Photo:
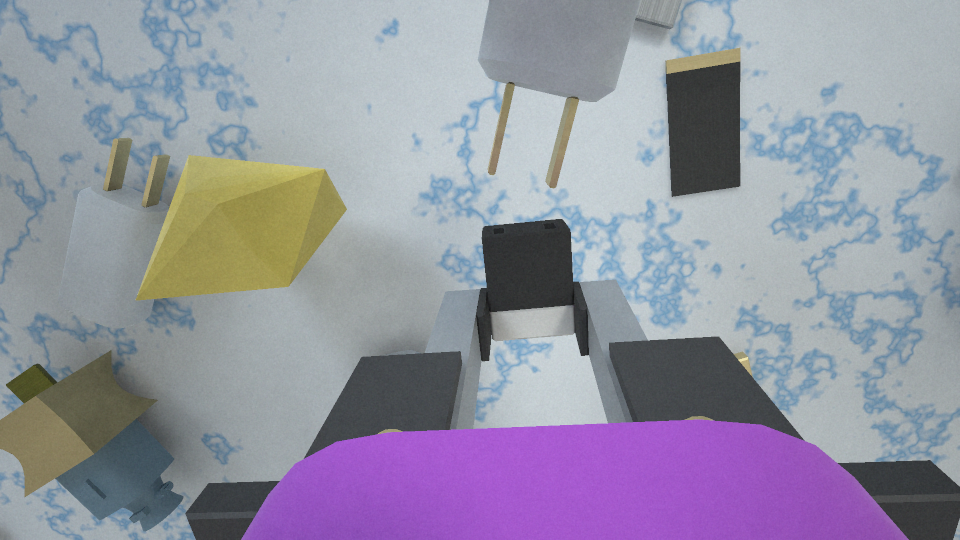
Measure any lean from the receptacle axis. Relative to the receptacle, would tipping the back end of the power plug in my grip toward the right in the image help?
No

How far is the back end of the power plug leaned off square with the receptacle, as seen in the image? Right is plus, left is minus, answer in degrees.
18°

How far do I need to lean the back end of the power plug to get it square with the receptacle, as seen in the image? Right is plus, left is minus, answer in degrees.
-18°

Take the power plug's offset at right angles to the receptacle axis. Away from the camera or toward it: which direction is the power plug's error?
Toward the camera.

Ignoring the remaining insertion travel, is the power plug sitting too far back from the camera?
No.

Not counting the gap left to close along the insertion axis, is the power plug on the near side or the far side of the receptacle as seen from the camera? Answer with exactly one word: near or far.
near
